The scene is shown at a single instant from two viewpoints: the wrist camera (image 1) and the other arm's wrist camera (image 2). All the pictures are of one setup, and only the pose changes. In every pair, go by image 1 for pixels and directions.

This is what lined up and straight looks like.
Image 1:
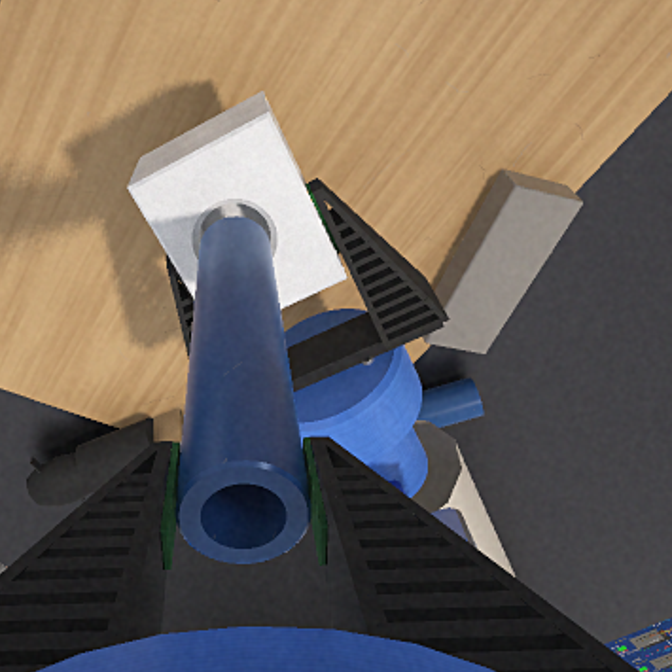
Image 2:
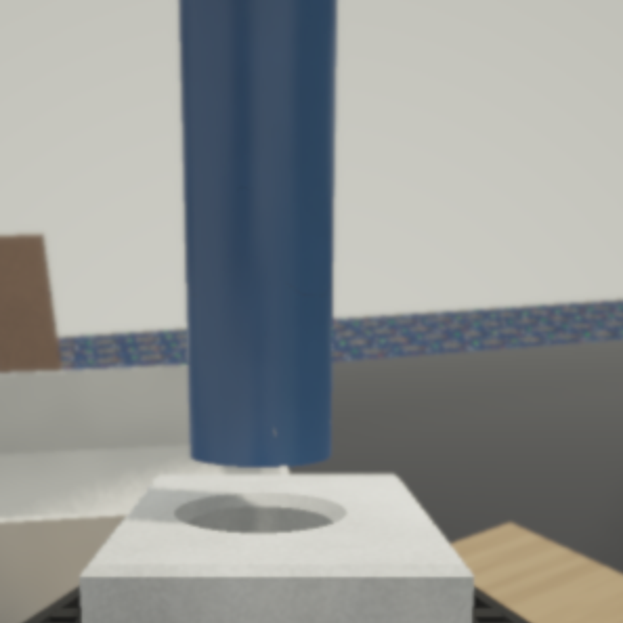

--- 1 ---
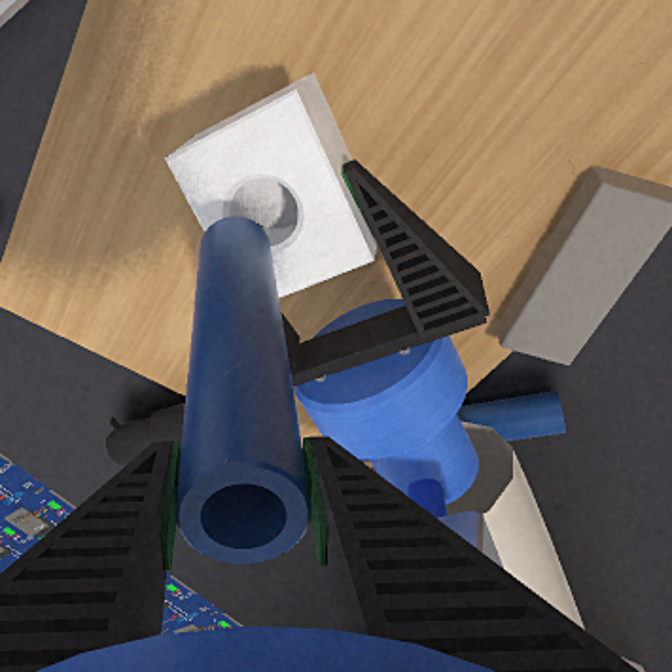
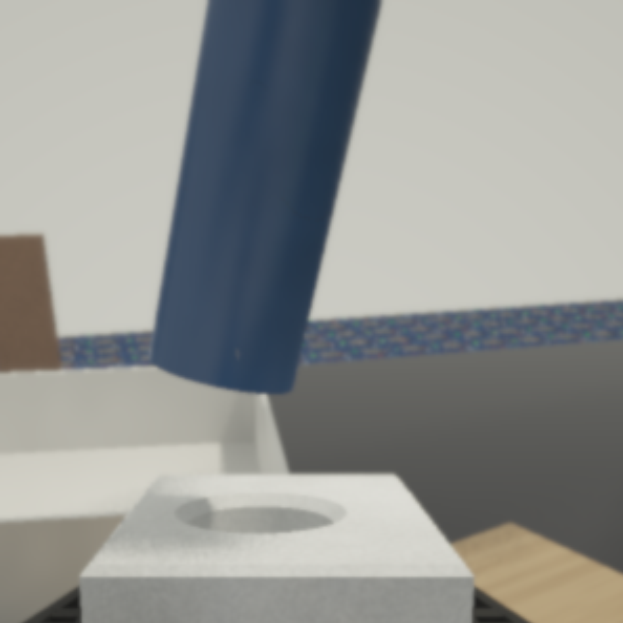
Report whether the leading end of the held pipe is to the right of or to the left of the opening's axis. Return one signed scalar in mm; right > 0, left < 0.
-3.9
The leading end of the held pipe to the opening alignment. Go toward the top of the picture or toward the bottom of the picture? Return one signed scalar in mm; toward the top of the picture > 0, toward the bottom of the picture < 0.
4.5
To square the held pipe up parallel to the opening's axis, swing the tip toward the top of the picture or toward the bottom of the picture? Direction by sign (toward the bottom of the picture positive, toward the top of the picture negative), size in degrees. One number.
0

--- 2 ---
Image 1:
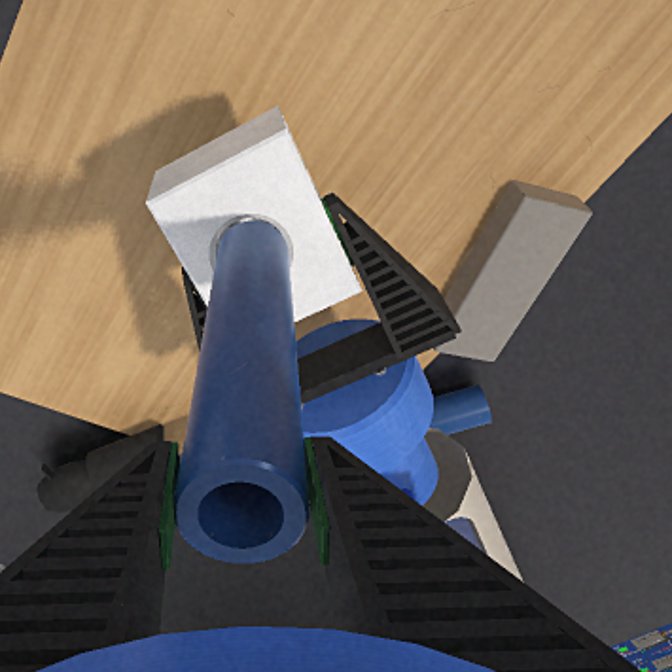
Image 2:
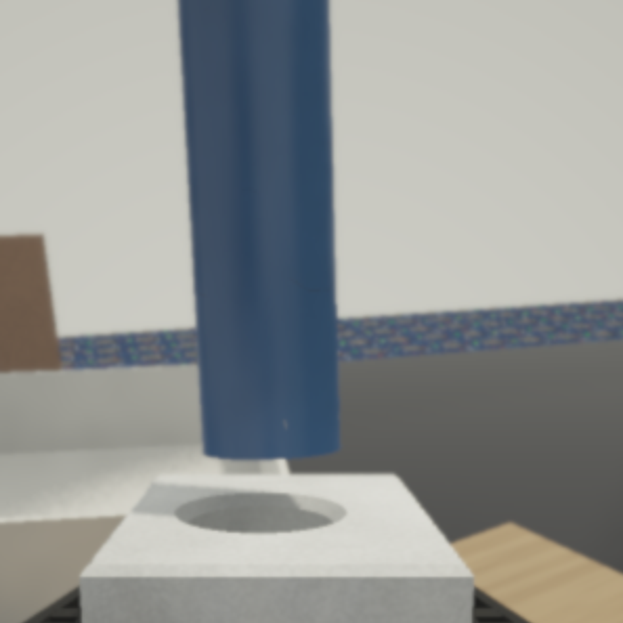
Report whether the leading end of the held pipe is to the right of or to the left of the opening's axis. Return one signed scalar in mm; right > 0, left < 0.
0.5
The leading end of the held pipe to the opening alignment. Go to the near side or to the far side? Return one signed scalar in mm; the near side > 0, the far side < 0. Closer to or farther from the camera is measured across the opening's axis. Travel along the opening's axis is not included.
-3.3
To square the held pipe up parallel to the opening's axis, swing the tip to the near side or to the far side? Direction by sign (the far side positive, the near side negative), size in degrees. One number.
-1

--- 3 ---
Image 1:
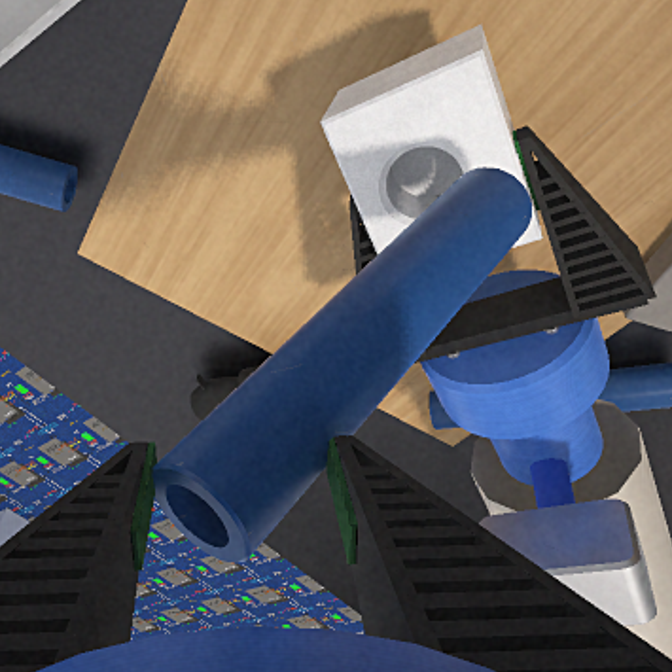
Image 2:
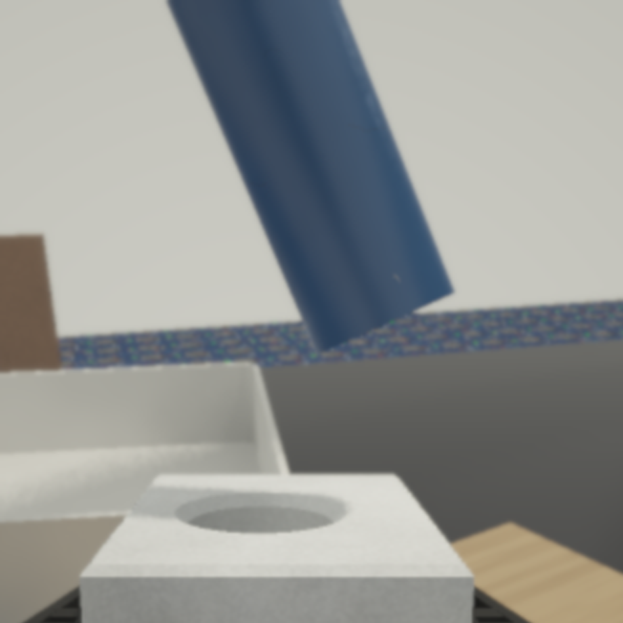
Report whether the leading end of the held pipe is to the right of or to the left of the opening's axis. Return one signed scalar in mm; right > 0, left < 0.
17.6
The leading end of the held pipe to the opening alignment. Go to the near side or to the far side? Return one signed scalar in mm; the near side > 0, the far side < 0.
-4.8
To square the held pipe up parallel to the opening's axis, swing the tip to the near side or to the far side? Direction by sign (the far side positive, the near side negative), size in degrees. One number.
5

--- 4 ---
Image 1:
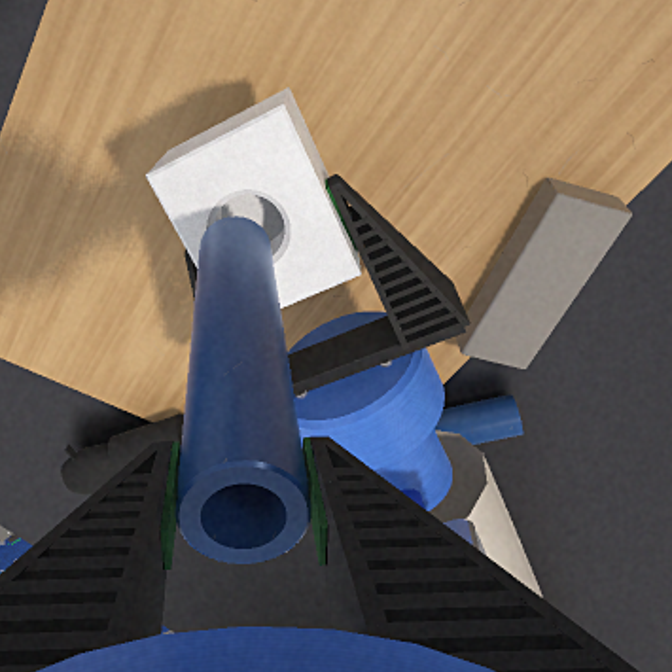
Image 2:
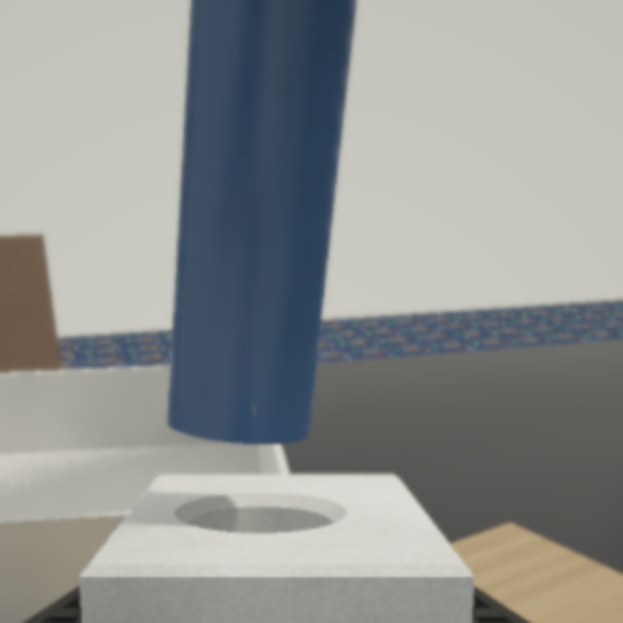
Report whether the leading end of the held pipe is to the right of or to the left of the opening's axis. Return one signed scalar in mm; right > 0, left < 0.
-2.1
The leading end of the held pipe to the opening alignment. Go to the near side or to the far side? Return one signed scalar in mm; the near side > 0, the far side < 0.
2.5
